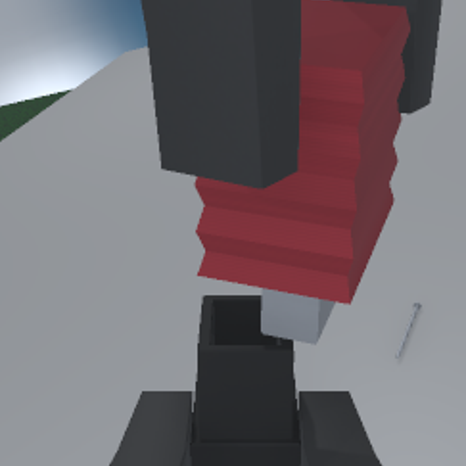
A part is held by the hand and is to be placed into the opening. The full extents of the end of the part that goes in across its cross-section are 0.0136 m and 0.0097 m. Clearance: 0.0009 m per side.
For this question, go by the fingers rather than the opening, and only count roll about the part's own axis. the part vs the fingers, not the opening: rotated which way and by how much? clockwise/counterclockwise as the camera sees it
counterclockwise, 14°
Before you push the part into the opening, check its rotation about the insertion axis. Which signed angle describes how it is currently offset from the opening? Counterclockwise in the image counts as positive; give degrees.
-19°
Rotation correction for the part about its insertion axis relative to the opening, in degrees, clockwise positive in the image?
-19
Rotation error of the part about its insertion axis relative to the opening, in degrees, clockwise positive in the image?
+19
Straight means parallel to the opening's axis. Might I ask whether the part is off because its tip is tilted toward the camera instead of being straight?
No
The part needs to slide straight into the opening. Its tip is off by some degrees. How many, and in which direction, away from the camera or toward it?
6 degrees, away from the camera.
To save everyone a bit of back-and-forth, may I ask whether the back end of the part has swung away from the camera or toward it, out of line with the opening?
Toward
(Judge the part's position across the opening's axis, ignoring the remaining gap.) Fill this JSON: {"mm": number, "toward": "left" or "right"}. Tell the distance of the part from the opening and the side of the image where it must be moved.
{"mm": 9, "toward": "left"}
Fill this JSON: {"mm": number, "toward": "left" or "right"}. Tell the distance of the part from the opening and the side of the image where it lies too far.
{"mm": 9, "toward": "right"}
